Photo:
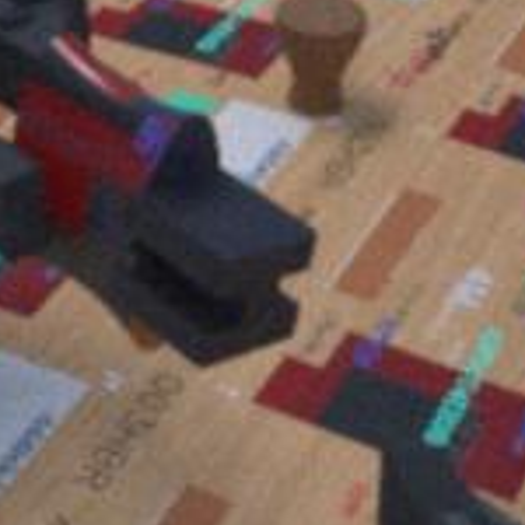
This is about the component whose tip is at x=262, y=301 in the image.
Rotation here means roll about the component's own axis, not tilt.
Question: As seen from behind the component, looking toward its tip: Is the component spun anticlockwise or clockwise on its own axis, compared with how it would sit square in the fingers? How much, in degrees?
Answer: 13° anticlockwise
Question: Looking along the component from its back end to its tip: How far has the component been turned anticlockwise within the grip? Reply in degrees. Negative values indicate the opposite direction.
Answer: 13
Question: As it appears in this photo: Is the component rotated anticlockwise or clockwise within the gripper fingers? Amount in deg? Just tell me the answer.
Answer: 13° clockwise
